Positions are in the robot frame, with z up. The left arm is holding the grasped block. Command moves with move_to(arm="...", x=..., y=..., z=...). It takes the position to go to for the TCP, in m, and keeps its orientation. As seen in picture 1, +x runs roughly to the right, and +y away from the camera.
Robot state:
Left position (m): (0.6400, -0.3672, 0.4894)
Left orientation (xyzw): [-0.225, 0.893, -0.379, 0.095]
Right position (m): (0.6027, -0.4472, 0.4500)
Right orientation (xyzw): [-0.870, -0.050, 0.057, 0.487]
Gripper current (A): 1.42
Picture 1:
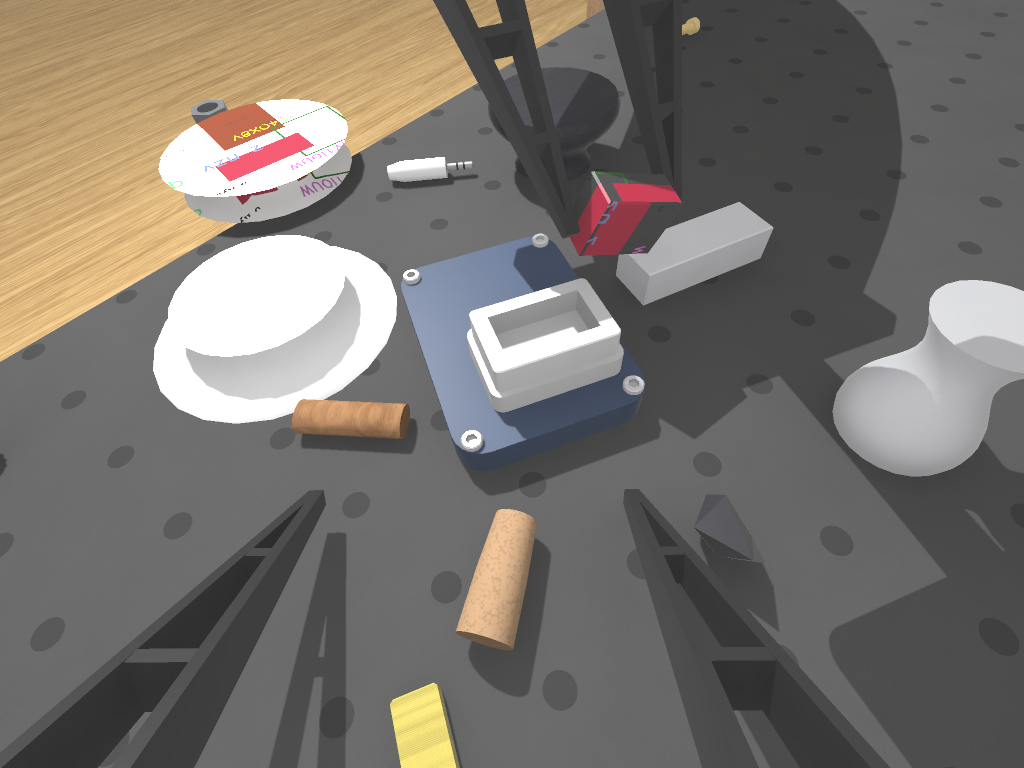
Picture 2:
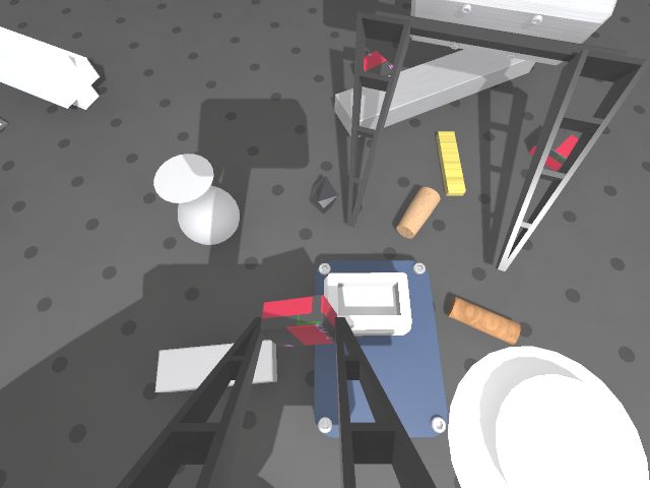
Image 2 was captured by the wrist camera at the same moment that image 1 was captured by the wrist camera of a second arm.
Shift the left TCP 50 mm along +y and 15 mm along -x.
move_to(arm="left", x=0.6250, y=-0.3172, z=0.4894)
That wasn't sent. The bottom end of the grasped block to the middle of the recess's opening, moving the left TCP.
move_to(arm="left", x=0.6225, y=-0.3969, z=0.4805)
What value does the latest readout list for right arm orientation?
[-0.870, -0.050, 0.057, 0.487]
